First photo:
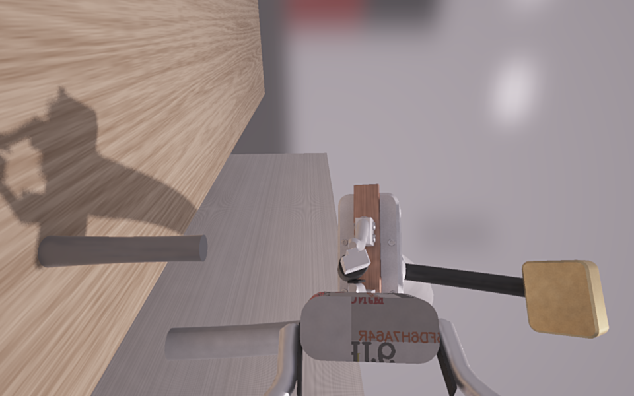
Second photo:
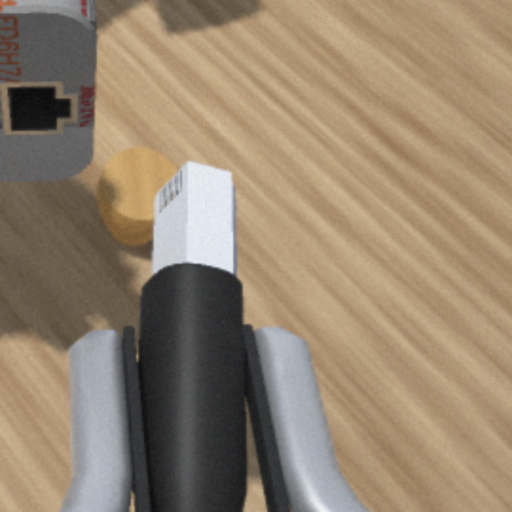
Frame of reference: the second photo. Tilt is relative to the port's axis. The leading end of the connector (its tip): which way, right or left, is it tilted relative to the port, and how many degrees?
Right, 7°
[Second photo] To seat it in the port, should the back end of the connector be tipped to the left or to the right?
right
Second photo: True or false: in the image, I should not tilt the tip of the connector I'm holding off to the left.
False
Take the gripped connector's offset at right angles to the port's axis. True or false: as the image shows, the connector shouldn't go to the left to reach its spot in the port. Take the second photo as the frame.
False
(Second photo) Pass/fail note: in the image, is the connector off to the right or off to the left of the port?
Off to the right
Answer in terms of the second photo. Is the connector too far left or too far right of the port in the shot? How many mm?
Right, 22.7 mm
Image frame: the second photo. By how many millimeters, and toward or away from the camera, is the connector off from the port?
3.0 mm away from the camera.
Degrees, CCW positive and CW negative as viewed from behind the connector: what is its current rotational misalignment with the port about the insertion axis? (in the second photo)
-19°
